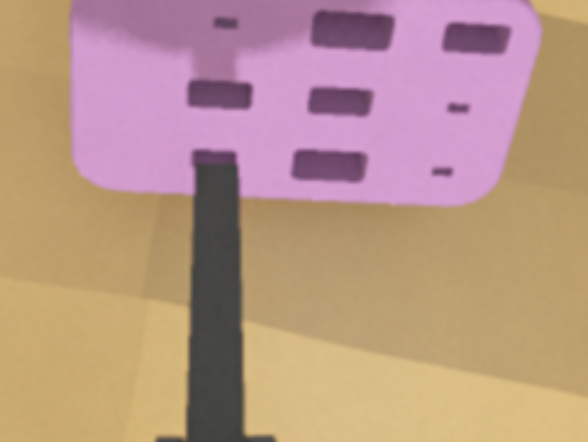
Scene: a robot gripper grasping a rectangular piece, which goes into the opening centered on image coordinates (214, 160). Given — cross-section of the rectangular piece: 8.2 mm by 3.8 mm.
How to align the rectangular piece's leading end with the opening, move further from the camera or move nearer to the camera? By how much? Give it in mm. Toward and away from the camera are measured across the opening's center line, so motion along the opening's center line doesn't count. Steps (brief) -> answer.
Tip at (216, 172), opening at (214, 160)
Gap along the axis ≈ 19.6 mm
Pushed straight in, it lands at (217, 107)
Its miss has a component of 52.4 px nearer to the camera
Scale that way ≈ 3.87 px/mm
Offset = 52.4 / 3.87 = 13.5 mm
Final answer: Further, 13.5 mm
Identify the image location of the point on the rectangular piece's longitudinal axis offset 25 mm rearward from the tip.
(216, 273)
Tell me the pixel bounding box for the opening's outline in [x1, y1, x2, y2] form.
[190, 149, 237, 170]
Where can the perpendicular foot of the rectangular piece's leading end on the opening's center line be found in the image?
(213, 226)
